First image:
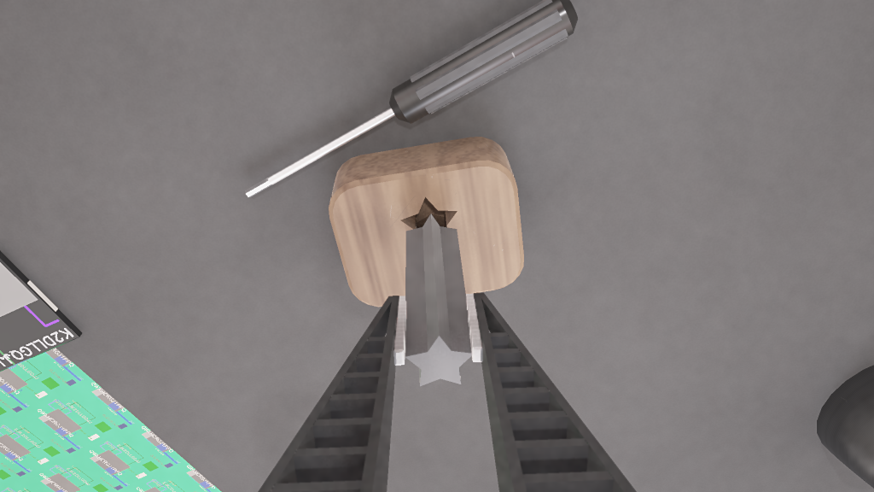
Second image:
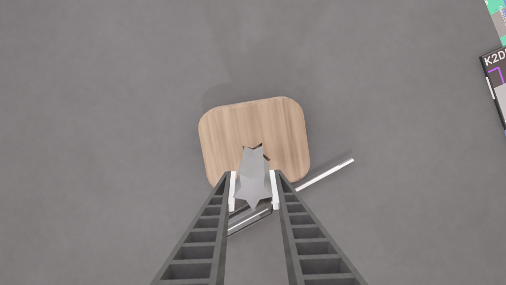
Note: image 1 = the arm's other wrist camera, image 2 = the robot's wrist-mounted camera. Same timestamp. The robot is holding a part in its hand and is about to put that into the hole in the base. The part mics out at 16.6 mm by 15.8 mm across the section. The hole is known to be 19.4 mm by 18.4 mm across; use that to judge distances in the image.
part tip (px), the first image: (431, 237)
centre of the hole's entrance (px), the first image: (430, 223)
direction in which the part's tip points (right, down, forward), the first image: [-0.05, -0.51, 0.86]
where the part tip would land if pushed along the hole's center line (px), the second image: (253, 155)
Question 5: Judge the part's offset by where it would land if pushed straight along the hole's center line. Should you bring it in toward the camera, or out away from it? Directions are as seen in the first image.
In toward the camera
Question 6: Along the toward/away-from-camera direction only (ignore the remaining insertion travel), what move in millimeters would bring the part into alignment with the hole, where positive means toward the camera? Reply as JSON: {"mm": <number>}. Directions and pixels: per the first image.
{"mm": 1}
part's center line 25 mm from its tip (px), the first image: (434, 279)
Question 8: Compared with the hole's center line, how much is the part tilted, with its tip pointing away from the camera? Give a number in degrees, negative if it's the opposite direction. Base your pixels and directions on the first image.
0
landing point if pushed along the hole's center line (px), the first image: (430, 227)
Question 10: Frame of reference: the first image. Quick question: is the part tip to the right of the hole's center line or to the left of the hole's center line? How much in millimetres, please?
0 mm
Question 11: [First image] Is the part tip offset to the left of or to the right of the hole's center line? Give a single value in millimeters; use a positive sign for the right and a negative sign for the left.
0
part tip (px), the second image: (253, 157)
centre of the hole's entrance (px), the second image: (254, 157)
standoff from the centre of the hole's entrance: 7 mm
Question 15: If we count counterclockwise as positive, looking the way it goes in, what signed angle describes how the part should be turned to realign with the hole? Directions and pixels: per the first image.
8°
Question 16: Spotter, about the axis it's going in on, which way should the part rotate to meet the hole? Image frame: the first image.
Counterclockwise
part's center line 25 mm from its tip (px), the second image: (253, 168)
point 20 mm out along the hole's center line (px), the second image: (253, 165)
